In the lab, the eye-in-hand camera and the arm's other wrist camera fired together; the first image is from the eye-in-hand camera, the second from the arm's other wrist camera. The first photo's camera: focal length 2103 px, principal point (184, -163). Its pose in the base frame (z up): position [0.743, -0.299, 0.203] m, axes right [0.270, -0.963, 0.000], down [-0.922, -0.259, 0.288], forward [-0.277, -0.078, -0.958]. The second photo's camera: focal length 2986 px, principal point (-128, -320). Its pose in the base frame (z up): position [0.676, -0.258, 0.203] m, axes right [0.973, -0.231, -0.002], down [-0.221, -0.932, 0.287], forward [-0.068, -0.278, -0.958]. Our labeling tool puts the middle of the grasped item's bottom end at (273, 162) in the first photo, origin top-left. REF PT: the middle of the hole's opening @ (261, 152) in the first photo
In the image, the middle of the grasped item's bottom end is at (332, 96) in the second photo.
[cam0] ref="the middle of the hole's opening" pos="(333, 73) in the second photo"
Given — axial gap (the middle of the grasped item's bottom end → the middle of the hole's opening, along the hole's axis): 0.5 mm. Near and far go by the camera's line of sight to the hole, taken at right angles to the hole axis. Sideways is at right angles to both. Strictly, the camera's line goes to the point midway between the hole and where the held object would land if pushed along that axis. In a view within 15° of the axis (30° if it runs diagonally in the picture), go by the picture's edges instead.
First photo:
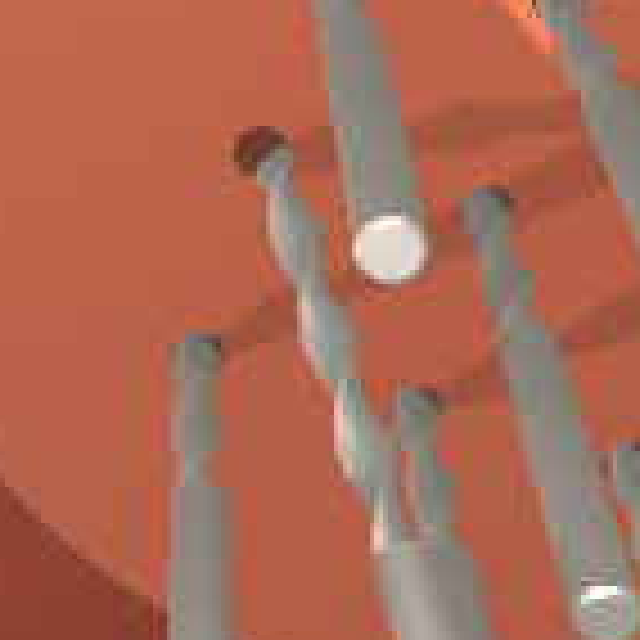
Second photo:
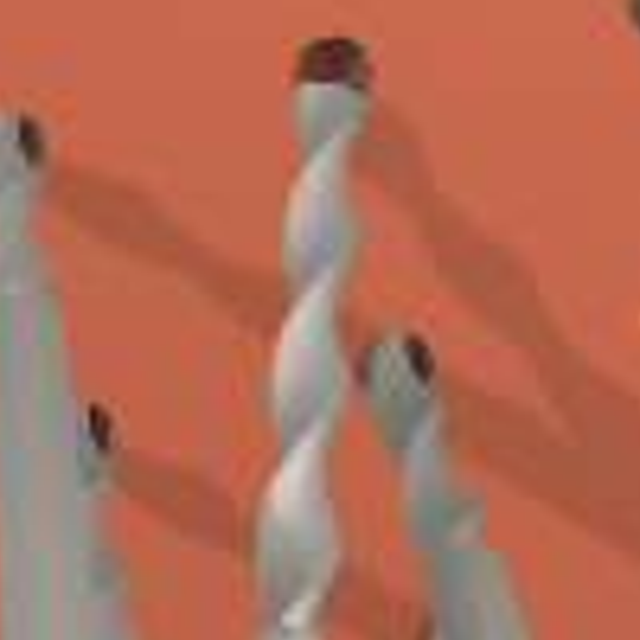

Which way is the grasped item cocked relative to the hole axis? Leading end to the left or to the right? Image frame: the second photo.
right
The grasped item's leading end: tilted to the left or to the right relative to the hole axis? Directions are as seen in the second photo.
right
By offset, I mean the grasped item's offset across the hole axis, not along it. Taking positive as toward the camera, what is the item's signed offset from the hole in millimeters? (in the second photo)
-1 mm
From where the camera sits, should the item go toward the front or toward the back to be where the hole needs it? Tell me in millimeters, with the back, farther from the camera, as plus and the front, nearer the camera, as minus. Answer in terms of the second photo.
-1 mm
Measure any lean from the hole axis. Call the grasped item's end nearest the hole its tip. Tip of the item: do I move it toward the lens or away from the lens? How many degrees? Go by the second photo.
Away from the lens, 14°
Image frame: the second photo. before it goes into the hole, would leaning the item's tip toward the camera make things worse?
yes
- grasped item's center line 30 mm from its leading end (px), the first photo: (388, 518)
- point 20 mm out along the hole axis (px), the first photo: (273, 296)
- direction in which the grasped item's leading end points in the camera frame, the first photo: [-0.19, -0.56, 0.81]
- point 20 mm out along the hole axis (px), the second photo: (402, 269)
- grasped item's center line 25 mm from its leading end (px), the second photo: (302, 502)
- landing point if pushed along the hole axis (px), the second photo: (331, 92)
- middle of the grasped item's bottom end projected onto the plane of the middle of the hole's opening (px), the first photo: (273, 159)
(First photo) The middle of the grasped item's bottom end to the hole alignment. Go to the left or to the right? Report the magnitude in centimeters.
left, 0.1 cm
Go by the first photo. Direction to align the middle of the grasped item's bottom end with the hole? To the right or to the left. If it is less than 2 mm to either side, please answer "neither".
neither
